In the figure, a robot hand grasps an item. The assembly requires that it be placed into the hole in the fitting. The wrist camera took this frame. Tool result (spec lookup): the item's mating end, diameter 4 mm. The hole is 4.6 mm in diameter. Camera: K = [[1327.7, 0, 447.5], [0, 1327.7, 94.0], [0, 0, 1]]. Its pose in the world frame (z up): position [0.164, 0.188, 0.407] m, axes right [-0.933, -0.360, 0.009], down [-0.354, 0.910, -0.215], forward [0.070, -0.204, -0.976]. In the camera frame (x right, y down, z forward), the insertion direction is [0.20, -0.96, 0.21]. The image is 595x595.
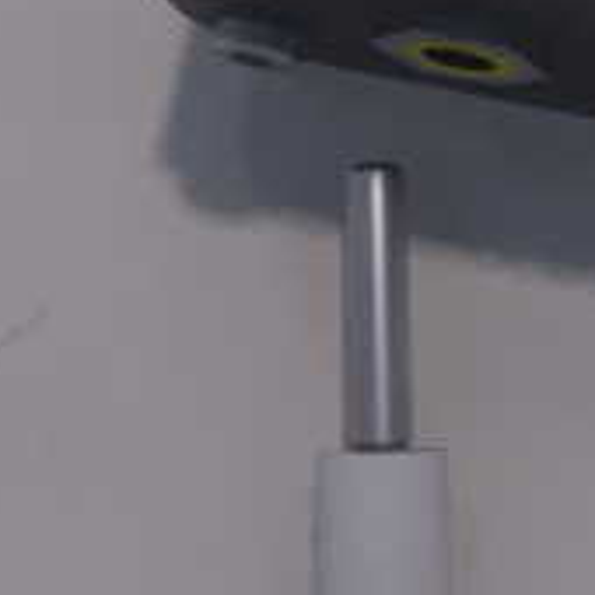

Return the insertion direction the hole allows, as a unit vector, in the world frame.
[0.17, -0.99, 0.00]
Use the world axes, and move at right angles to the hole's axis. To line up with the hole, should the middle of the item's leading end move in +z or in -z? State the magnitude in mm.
+z, 9.7 mm
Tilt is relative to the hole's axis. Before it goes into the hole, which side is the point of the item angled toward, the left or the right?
It's angled toward the left.
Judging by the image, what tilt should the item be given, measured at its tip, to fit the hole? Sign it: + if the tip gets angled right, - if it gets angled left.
13°
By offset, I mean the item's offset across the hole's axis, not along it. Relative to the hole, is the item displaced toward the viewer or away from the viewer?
Away from the viewer
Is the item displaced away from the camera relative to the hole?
Yes
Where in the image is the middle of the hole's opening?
(459, 59)
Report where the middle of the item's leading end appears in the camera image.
(375, 165)
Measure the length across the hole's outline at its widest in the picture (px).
77 px
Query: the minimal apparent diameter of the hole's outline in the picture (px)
19 px
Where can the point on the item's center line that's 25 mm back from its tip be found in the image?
(384, 569)
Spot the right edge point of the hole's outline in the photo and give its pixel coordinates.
(497, 67)
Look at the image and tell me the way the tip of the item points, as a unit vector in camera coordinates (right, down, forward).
[-0.03, -0.98, 0.21]
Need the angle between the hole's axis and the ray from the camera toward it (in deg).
76°
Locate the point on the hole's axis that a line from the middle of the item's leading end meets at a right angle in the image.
(439, 152)
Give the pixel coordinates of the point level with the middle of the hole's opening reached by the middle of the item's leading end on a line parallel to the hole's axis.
(393, 82)
